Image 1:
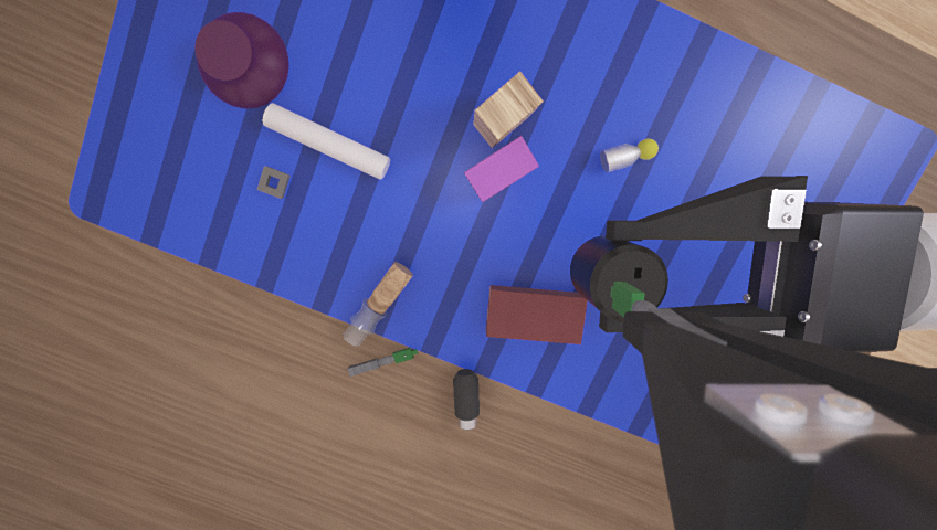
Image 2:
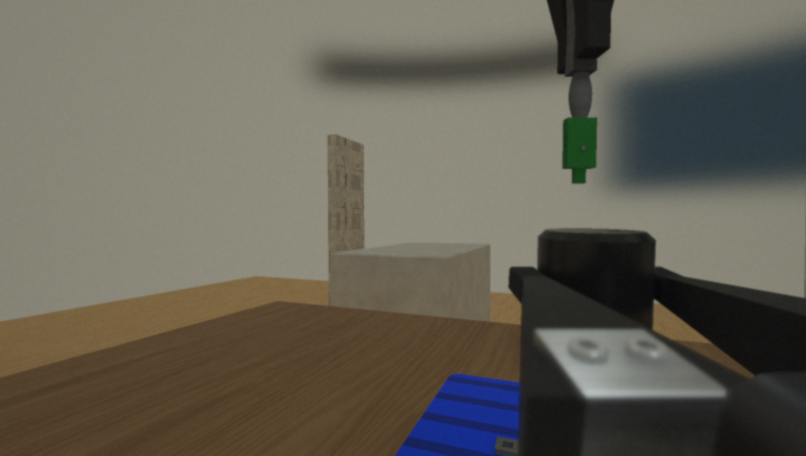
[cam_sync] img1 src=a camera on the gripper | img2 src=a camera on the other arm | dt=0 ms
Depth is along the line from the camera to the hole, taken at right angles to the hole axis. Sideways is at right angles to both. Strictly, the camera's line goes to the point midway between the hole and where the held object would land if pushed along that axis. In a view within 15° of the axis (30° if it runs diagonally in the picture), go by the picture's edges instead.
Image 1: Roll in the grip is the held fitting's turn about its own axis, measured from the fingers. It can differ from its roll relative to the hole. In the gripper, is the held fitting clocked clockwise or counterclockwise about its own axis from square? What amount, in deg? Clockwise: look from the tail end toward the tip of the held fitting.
Can't tell exactly from this view: probably between 14° clockwise and 14° counterclockwise. I'd look again from closer, or from another side.
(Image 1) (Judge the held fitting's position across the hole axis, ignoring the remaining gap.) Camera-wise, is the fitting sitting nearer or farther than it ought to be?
nearer
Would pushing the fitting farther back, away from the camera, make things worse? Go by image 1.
No
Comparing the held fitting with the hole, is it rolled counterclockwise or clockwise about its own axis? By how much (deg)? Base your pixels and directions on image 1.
Can't tell exactly from this view: somewhere between 21° clockwise and 8° counterclockwise. I'd look again from closer, or from another side.
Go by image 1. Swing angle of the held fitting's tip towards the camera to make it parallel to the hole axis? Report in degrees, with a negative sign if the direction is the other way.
1
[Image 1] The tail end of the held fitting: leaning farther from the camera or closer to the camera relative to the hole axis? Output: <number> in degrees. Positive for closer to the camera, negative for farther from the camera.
1
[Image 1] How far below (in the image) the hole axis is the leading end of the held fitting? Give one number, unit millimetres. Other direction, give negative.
11.3
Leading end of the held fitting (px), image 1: (613, 291)
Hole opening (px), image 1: (637, 273)
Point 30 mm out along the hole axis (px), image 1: (672, 289)
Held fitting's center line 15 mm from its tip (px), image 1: (628, 301)
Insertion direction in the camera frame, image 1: [-0.04, -0.18, 0.98]
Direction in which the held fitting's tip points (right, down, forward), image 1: [-0.03, -0.18, 0.98]
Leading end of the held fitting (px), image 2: (578, 183)
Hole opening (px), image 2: (613, 230)
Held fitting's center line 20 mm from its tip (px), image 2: (579, 127)
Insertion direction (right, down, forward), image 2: [0.00, 1.00, 0.05]
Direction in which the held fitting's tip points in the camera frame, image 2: [0.00, 1.00, 0.04]
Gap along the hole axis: 16.1 mm
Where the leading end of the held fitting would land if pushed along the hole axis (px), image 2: (577, 228)
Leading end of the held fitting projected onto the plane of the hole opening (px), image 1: (600, 282)
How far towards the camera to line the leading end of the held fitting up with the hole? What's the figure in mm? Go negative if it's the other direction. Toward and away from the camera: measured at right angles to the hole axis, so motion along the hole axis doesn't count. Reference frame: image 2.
12.5
